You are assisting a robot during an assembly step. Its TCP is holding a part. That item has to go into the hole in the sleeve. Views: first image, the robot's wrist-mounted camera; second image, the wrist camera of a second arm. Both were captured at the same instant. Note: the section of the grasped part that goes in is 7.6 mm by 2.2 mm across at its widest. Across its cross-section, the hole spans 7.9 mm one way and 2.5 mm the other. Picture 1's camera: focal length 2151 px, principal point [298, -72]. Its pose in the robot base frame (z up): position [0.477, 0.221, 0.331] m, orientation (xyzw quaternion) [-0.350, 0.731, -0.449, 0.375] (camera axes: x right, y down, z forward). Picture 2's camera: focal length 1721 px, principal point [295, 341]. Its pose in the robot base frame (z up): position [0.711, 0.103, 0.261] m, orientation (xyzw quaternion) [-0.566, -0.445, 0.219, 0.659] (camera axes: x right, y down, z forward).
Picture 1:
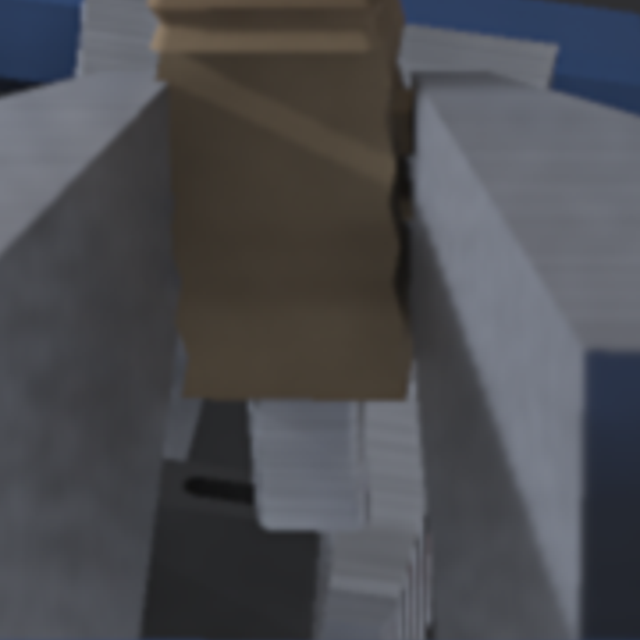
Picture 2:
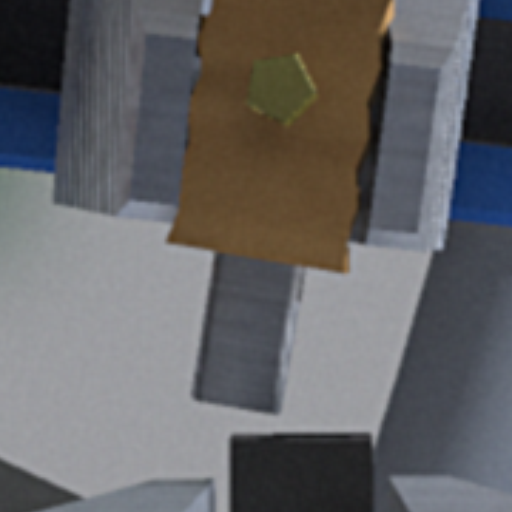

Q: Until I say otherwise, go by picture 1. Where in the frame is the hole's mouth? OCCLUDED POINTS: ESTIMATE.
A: [238, 492]
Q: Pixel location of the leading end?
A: [314, 521]
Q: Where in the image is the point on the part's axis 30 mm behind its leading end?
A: [287, 106]
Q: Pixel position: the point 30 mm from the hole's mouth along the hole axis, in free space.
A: [290, 96]
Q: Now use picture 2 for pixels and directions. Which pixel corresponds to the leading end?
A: [235, 406]
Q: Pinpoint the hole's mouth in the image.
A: [301, 436]
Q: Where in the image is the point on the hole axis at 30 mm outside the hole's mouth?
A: [297, 50]
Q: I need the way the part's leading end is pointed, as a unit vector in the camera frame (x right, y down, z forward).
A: [-0.17, 0.98, 0.06]
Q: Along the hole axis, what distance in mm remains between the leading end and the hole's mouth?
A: 1.9 mm
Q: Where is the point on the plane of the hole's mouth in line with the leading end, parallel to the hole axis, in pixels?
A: [235, 430]
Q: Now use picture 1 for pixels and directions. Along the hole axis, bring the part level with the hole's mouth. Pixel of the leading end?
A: [310, 546]
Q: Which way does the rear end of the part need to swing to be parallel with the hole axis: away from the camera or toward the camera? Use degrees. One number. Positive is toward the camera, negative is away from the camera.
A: 0
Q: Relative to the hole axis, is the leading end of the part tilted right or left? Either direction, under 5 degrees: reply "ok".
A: right
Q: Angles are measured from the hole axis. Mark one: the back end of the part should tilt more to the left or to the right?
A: right
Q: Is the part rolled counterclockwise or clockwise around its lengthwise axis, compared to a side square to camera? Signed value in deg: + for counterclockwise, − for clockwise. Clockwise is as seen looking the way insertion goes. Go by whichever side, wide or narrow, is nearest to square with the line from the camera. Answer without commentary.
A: -9
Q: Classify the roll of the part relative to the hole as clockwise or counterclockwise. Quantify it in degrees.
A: clockwise, 3 degrees
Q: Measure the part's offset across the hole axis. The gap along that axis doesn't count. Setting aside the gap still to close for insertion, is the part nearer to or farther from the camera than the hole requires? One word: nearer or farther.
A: nearer
